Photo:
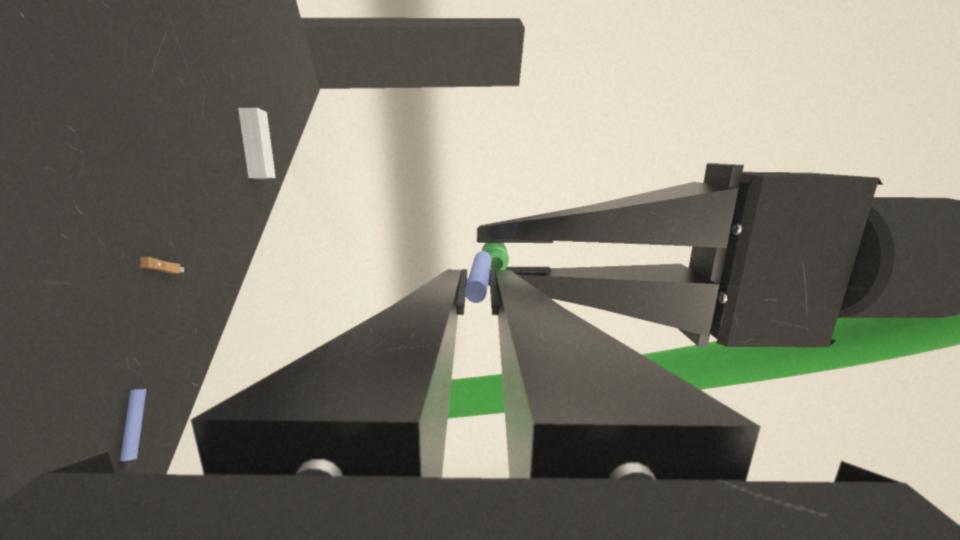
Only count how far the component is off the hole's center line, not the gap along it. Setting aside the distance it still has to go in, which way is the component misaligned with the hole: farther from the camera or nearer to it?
Nearer
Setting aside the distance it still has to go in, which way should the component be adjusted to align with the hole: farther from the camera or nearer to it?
Farther
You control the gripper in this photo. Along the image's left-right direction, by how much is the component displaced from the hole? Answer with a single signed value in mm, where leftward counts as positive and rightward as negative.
+5.5 mm
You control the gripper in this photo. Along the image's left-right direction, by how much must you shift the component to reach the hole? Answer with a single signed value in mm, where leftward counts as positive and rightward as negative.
-5.5 mm
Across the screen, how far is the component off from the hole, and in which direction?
5.5 mm to the left
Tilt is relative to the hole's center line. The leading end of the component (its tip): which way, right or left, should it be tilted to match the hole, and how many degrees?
Left, 4°
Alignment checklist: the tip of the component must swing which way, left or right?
left
